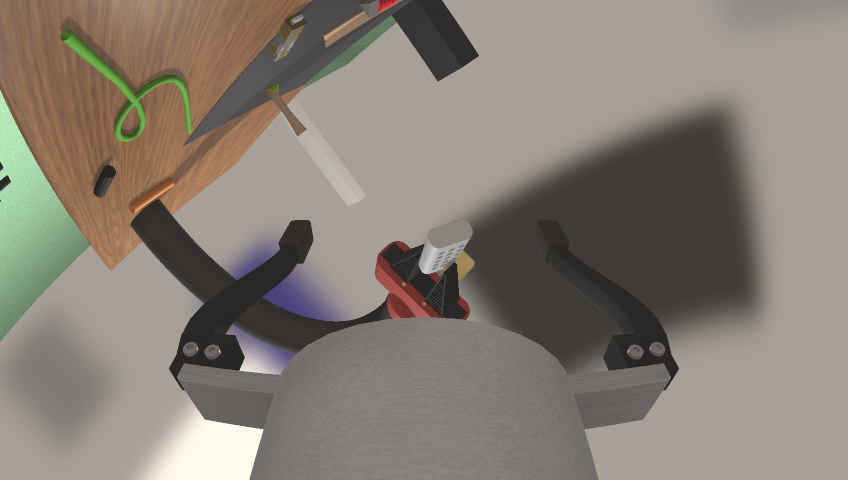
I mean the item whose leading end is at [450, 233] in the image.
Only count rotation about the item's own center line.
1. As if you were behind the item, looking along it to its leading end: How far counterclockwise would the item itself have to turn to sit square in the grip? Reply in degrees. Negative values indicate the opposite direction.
-24
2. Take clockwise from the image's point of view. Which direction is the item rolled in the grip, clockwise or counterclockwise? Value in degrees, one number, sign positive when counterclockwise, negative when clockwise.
-24
